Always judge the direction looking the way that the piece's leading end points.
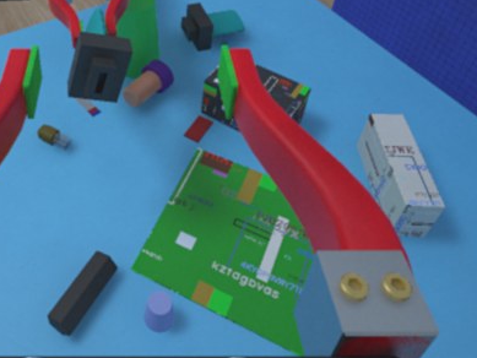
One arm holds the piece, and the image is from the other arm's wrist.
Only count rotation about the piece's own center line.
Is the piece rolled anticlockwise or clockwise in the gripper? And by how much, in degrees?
17° anticlockwise
